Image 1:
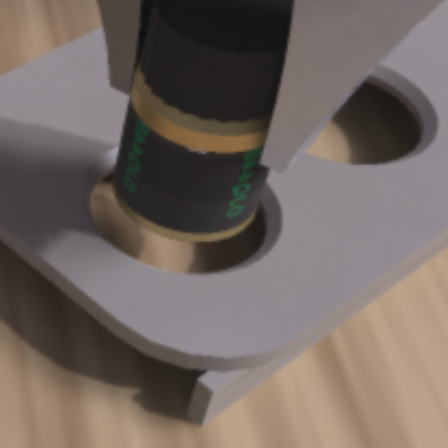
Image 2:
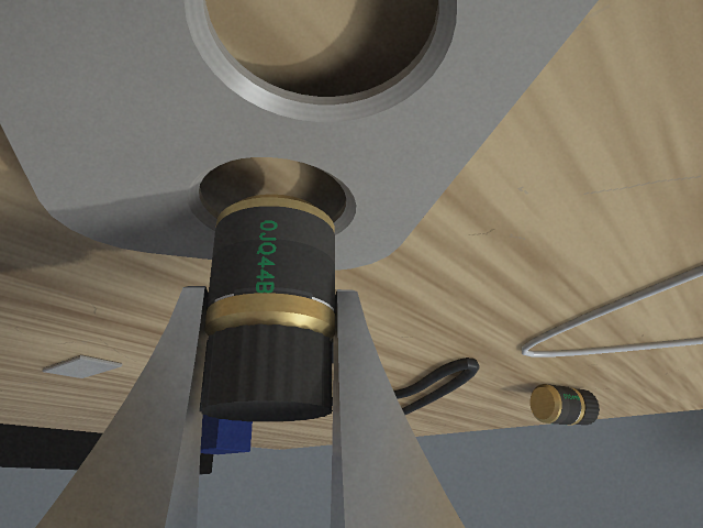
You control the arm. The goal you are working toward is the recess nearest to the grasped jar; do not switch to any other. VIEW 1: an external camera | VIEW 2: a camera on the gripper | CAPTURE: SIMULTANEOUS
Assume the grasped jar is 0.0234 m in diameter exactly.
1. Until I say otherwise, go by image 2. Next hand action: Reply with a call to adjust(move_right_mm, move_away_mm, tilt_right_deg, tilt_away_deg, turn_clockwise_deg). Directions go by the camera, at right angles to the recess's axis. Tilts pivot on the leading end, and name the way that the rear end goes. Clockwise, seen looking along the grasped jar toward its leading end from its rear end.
adjust(-0.8, -1.3, 0, 0, 0)
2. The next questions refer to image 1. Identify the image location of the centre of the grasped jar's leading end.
(181, 200)
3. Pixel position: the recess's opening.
(179, 203)
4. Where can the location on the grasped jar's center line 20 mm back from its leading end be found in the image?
(207, 105)
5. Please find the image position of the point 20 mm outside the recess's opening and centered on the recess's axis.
(204, 109)
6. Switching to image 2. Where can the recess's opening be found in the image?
(273, 208)
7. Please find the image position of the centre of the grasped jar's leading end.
(276, 220)
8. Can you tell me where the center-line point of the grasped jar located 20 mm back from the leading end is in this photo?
(272, 314)
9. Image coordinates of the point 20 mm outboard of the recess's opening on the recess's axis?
(267, 301)
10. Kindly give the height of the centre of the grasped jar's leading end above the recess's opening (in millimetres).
2
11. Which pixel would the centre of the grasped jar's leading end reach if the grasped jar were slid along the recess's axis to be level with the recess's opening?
(277, 212)
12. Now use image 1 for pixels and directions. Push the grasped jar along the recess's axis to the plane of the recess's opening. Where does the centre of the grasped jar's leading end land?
(179, 209)
